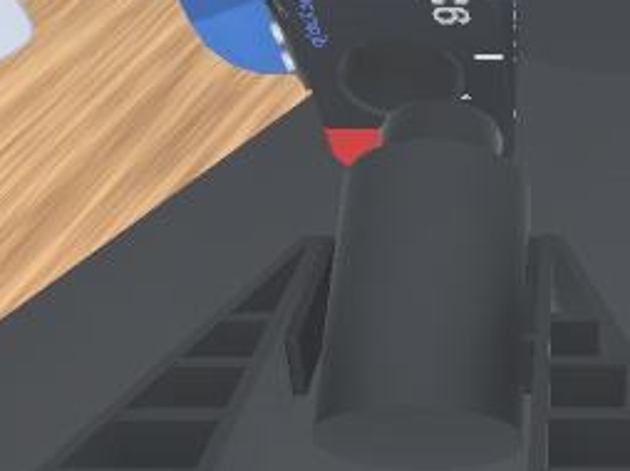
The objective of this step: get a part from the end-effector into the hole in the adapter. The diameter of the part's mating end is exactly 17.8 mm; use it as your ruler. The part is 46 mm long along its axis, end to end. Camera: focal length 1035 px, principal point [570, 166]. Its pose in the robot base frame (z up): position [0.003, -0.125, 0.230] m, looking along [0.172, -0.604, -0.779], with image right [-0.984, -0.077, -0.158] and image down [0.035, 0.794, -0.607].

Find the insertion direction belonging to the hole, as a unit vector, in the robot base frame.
[0.07, -1.00, 0.06]
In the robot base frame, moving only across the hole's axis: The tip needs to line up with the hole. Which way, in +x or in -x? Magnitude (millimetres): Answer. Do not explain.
+x, 6.1 mm
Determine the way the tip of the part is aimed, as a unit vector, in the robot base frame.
[0.07, -0.99, 0.10]
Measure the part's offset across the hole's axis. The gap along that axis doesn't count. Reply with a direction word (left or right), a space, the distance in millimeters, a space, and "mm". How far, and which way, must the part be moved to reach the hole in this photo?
left 6.6 mm
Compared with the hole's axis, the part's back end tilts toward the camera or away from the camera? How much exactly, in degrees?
Away, 2.3°
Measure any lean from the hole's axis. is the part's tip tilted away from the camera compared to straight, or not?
no
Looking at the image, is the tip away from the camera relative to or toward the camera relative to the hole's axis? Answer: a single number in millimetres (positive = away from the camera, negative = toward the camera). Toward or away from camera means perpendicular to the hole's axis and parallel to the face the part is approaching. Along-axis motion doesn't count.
0.4
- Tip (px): [441, 133]
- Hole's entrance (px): [401, 81]
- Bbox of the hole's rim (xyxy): [340, 41, 461, 117]
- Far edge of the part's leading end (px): [437, 163]
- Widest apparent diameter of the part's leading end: 116 px
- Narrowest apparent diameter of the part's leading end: 64 px
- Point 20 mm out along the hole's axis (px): [388, 192]
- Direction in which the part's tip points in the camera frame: [-0.01, -0.85, 0.53]
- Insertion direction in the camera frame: [0.00, -0.83, 0.56]
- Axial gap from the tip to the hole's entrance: 8.6 mm
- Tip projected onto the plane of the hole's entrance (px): [445, 87]
